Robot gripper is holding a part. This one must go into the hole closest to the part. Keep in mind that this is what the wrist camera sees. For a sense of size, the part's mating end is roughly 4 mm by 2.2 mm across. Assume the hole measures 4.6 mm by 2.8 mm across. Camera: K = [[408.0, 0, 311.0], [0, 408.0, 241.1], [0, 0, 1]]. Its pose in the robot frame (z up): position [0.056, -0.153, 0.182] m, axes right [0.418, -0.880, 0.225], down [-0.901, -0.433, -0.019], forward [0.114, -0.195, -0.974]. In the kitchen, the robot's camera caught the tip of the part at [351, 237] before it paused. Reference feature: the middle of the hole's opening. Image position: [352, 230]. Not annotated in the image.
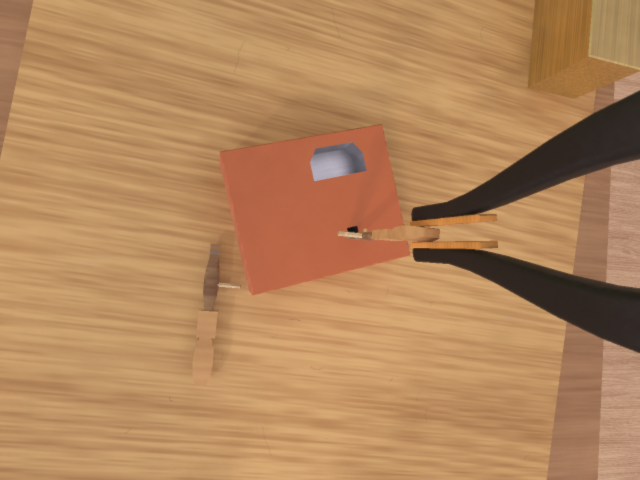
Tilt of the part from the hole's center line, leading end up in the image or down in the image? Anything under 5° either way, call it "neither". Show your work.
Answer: Leading end at [351, 237]
50 mm back along its center line: [414, 233]
If it were straight, that would be at [405, 232]
The difference has a component of 2.9 px down in the image
At about 3.36 px/mm, that's 2.9 / 3.36 = 0.9 mm
Its back end leans asin(0.9 / 50) = 1° that way, so its leading end points up in the image
=> neither
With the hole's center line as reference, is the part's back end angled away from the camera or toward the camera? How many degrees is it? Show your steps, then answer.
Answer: Leading end at [351, 237]
50 mm back along its center line: [414, 233]
If it were straight, that would be at [405, 232]
The difference has a component of 8.6 px away from the camera
At about 3.09 px/mm, that's 8.6 / 3.09 = 2.8 mm
Its back end leans asin(2.8 / 50) = 3° that way, so its leading end points toward the camera
=> 3° away
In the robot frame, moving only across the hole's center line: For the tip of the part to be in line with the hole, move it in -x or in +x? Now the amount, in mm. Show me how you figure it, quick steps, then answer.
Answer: Move down in the image ≈ -2.8 mm, along [-0.85, -0.53, 0.00]
Move away from the camera ≈ 1.1 mm, along [0.53, -0.85, 0.00]
x: -2.8 × -0.85 + 1.1 × 0.53 = 3.0 mm
=> 3.0 mm +x
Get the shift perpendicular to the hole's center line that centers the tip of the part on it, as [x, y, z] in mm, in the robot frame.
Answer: [2.9, 0.6, 0.0]
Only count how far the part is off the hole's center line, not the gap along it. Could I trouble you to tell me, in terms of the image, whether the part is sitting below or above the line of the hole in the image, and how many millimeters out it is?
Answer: Below, 2.8 mm
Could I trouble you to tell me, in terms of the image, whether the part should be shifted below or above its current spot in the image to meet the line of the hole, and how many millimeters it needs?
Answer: Above, 2.8 mm
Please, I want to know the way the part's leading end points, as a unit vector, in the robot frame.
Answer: [-0.01, 0.06, -1.00]
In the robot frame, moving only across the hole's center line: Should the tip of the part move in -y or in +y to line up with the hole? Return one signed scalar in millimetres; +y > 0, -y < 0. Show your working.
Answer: Move down in the image ≈ -2.8 mm, along [-0.85, -0.53, 0.00]
Move away from the camera ≈ 1.1 mm, along [0.53, -0.85, 0.00]
y: -2.8 × -0.53 + 1.1 × -0.85 = 0.5 mm
=> 0.5
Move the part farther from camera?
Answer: Yes
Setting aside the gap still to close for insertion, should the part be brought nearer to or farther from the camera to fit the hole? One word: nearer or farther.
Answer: farther
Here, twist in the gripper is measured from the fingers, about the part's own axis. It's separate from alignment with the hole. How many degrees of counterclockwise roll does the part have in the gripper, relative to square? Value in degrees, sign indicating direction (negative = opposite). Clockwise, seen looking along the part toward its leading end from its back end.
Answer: -7
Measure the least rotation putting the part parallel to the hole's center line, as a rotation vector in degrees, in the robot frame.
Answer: [-3, -1, 0]
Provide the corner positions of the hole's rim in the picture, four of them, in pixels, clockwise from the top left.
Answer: [347, 228], [357, 225], [358, 232], [348, 234]
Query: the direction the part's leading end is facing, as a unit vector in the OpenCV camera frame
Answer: [-0.28, 0.01, 0.96]
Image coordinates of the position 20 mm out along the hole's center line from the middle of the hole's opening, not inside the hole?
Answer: [370, 227]
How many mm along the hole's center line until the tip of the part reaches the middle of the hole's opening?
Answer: 0.6 mm
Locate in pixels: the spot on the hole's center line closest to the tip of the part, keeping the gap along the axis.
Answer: [353, 230]
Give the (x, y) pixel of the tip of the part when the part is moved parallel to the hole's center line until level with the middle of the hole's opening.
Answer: [351, 237]
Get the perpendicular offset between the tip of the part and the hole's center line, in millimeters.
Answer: 3.0
